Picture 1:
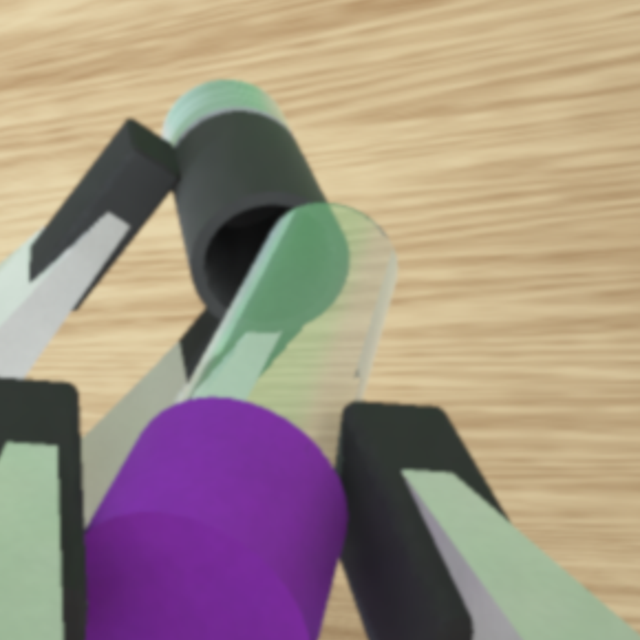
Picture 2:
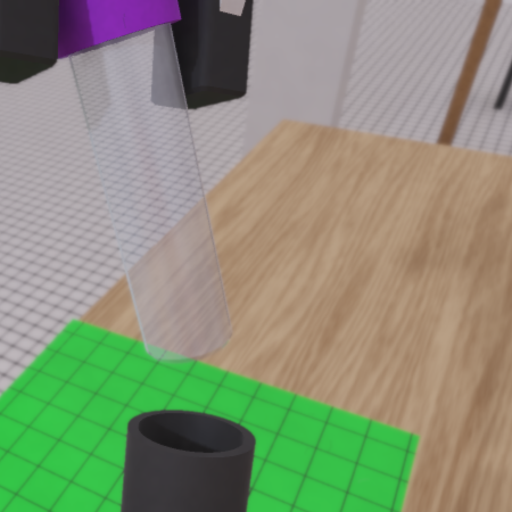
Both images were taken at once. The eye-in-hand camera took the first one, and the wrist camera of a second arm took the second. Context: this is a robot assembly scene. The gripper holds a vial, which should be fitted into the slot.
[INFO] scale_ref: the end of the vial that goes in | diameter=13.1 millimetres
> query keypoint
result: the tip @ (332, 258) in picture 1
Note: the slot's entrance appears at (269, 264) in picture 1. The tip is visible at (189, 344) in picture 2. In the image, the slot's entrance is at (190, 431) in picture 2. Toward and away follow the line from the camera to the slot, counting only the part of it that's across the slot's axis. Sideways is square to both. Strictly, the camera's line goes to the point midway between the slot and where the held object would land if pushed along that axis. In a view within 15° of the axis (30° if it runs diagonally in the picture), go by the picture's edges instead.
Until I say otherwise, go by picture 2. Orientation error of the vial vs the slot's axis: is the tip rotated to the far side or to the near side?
Far side
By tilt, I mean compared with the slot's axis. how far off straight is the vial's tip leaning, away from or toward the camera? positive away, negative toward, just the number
+14°
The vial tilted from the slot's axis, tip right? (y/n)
Yes
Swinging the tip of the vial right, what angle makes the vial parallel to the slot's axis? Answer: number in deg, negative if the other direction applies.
-17
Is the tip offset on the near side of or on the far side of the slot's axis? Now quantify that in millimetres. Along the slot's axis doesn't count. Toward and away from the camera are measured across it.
Far side, 7.6 mm
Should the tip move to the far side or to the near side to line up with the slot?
Near side
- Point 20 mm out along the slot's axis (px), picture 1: (304, 359)
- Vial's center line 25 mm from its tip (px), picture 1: (284, 374)
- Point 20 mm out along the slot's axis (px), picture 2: (205, 292)
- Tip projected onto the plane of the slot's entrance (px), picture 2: (182, 412)
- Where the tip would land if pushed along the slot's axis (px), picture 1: (311, 213)
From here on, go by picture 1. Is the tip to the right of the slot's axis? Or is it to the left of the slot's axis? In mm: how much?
Right, 6.5 mm
